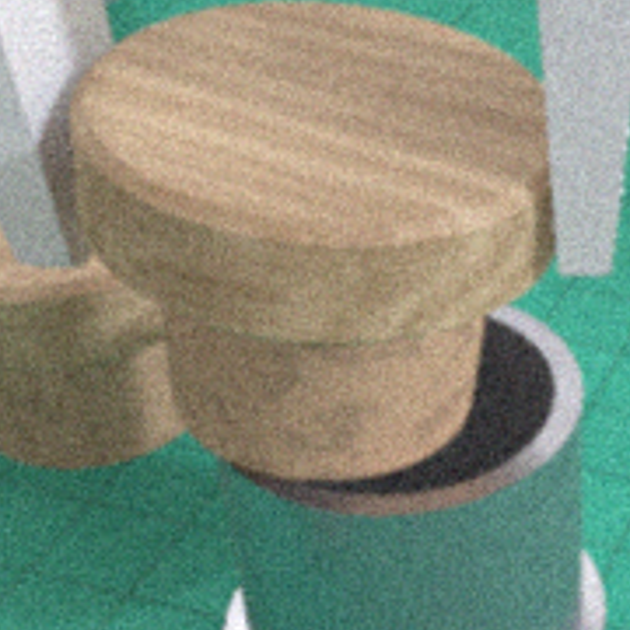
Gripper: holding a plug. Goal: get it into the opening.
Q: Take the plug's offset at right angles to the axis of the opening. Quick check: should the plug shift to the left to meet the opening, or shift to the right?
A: It should shift to the right.
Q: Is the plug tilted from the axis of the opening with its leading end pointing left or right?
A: left
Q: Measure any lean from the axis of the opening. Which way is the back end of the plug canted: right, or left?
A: It's canted right.
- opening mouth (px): (399,392)
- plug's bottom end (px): (325,385)
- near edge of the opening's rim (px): (413,494)
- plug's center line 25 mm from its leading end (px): (332,115)
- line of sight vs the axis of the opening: 52°
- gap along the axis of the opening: 1.5 mm
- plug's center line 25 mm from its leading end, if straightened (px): (291,114)
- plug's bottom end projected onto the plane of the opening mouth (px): (327,399)
